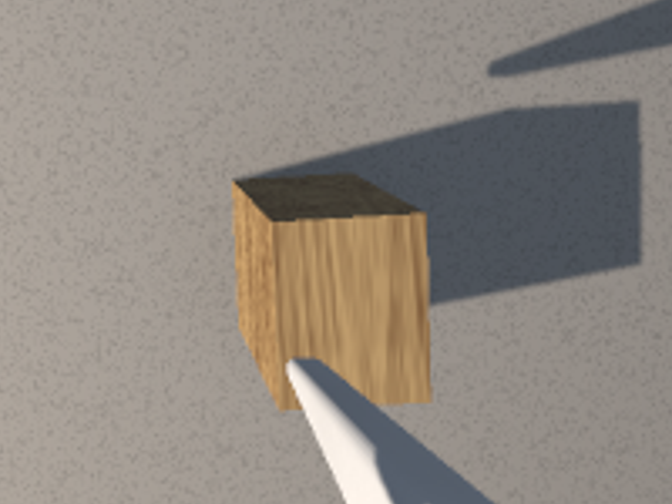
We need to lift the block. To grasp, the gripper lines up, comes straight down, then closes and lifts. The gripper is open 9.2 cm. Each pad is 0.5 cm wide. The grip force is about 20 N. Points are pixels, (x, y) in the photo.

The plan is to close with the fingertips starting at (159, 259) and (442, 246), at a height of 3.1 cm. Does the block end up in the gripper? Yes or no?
Yes
